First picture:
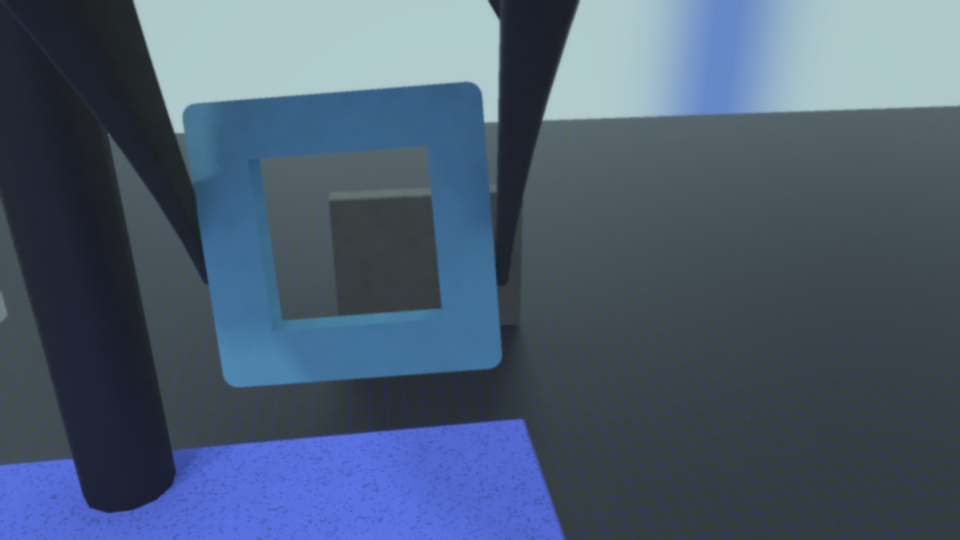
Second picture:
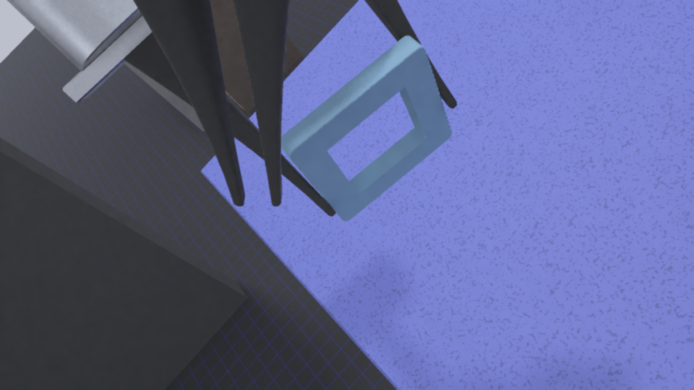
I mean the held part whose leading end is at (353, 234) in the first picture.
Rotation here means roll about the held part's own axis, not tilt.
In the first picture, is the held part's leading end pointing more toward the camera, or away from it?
Away
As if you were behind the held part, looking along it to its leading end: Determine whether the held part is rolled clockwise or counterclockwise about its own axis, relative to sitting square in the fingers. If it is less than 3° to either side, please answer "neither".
Counterclockwise
